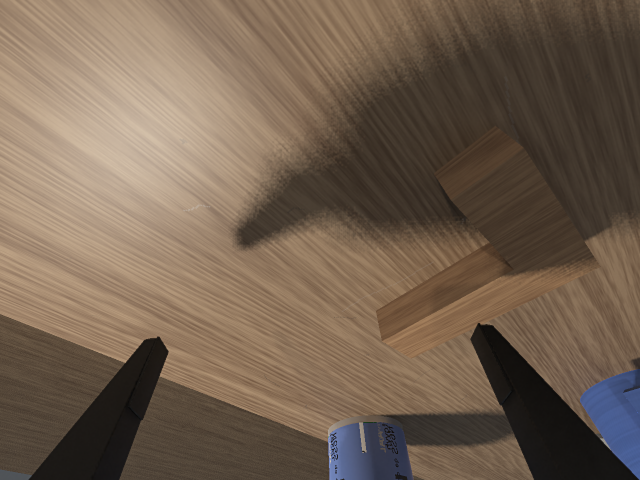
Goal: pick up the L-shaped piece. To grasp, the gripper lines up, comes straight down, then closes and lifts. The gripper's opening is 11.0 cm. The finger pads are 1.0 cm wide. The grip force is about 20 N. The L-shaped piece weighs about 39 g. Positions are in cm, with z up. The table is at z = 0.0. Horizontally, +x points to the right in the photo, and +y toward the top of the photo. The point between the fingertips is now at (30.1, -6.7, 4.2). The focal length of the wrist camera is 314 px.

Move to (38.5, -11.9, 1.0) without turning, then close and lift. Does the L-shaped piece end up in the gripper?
No.

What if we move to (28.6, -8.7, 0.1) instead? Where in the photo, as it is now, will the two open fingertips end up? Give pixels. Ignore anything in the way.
(178, 293) and (398, 283)

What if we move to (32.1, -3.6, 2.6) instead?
(215, 247) and (543, 233)

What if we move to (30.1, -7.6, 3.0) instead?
(181, 330) and (454, 319)

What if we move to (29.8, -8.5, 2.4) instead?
(186, 329) and (437, 319)

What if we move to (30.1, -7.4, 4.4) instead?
(168, 357) and (469, 345)

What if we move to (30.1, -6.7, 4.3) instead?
(164, 345) and (474, 332)

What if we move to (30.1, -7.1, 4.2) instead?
(168, 350) and (470, 337)

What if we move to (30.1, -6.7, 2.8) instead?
(177, 312) and (459, 300)
